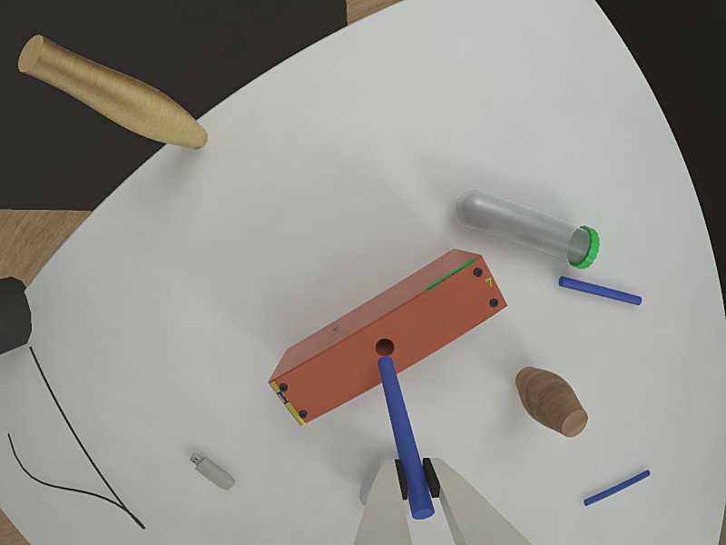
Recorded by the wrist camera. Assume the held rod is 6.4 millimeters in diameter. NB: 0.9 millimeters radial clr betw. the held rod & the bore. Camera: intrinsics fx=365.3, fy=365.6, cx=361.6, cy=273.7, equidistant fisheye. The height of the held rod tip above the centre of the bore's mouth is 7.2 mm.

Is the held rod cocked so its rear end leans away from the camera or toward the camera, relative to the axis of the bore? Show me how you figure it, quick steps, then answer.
Tip at [385, 361]
50 mm back along its center line: [408, 454]
If it were straight, that would be at [397, 421]
The difference has a component of 39.0 px away from the camera
At about 2.62 px/mm, that's 39.0 / 2.62 = 14.9 mm
Its rear end leans asin(14.9 / 50) = 17° that way, so its tip points toward the camera
Final answer: away
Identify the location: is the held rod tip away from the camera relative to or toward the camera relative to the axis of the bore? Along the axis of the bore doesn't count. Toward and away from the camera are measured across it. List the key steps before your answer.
Tip at [385, 361], bore at [384, 347]
Gap along the axis ≈ 7.2 mm
Pushed straight in, it lands at [383, 356]
Its miss has a component of 7.9 px away from the camera
Scale that way ≈ 2.12 px/mm
Offset = 7.9 / 2.12 = 3.7 mm
Final answer: away
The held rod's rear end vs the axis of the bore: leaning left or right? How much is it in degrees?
right, 2 degrees
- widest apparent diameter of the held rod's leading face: 15 px
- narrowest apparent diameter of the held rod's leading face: 12 px
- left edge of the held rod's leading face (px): [377, 363]
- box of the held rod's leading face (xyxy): [377, 355, 392, 367]
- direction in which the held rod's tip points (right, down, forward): [-0.10, -0.40, 0.91]
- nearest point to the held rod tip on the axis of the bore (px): [386, 353]
